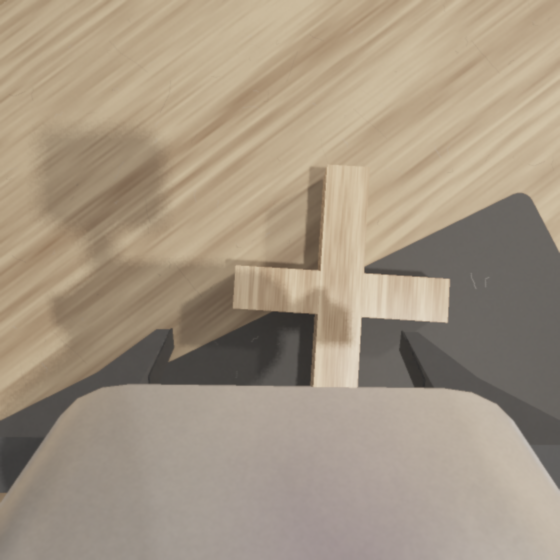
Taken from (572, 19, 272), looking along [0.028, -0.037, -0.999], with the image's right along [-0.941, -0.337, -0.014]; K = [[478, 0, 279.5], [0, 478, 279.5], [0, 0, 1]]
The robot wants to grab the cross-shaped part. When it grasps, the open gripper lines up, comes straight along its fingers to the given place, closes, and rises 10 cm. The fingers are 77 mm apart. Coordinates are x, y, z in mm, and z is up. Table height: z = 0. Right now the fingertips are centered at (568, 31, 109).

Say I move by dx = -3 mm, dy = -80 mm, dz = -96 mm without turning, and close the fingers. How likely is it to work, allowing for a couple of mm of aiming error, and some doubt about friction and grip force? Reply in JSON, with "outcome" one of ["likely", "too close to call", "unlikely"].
{"outcome": "likely"}

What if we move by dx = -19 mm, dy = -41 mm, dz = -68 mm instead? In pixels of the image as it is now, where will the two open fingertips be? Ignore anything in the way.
(272, 260) and (432, 261)

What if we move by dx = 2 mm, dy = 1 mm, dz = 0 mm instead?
(168, 339) and (394, 341)

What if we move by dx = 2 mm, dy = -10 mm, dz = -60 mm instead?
(207, 306) and (372, 307)

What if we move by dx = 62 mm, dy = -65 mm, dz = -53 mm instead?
(123, 149) and (290, 150)

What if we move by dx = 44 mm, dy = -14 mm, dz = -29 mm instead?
(101, 262) and (291, 264)

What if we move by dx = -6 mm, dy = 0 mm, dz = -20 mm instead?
(201, 339) and (403, 342)

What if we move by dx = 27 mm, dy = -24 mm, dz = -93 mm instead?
(181, 266) and (324, 267)
